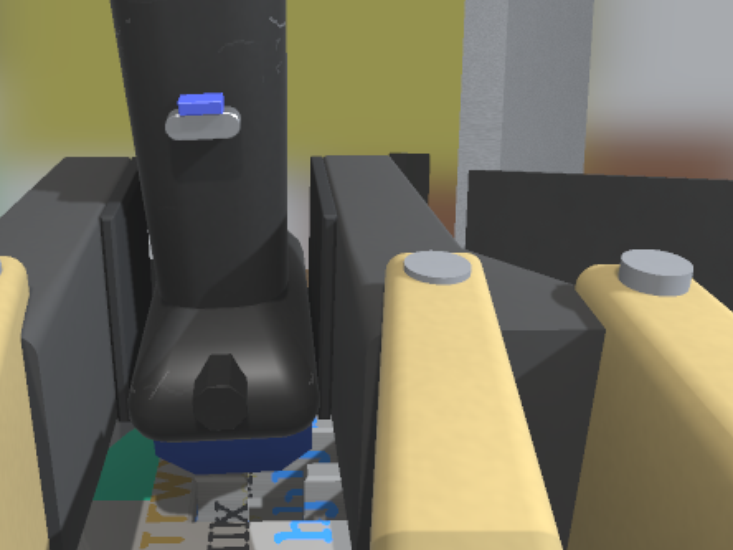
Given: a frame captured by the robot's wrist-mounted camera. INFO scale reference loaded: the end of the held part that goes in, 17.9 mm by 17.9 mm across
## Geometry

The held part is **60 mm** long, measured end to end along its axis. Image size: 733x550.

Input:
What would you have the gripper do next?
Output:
Swing the held part's back end 3° to the right and 9° further from the camera, pivoting on its tip. Move the held part 5 mm to the right and 2 mm nearer to the camera. Then slide it straight in.
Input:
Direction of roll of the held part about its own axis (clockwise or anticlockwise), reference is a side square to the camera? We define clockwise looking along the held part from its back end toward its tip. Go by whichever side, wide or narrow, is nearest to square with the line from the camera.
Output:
clockwise
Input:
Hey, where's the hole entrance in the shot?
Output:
(275, 470)
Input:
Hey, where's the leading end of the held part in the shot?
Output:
(239, 444)
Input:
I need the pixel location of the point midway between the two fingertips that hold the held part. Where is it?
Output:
(229, 246)
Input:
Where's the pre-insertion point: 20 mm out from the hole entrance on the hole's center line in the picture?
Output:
(275, 323)
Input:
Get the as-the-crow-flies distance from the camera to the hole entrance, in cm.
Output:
10.4 cm
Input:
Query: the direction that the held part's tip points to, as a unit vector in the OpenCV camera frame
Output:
[0.04, 0.90, 0.43]
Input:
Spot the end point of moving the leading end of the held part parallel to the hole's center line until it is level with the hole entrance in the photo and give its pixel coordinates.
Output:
(239, 463)
